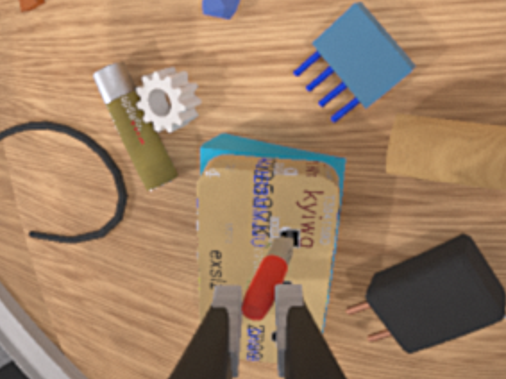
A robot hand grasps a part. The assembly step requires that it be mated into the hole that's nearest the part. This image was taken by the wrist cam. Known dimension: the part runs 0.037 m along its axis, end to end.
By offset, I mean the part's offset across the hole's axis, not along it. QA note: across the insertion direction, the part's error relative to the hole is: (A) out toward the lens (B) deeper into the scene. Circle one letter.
A

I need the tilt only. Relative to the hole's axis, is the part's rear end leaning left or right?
Left

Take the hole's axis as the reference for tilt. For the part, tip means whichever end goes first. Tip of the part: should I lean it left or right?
Left.

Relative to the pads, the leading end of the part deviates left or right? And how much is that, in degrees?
Right, 19 deg

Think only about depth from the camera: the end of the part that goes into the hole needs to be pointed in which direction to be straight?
Away from the camera

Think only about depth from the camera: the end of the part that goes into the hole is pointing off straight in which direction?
Toward the camera

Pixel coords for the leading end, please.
(284, 244)

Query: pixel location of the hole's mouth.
(289, 238)

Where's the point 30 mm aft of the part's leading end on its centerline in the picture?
(259, 298)

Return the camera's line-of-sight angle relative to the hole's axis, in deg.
34 deg

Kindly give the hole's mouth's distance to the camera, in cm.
20.1 cm

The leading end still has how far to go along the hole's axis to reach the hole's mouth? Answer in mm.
12 mm

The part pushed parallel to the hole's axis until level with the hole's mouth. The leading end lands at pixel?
(286, 228)

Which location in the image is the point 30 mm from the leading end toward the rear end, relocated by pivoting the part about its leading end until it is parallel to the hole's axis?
(277, 292)
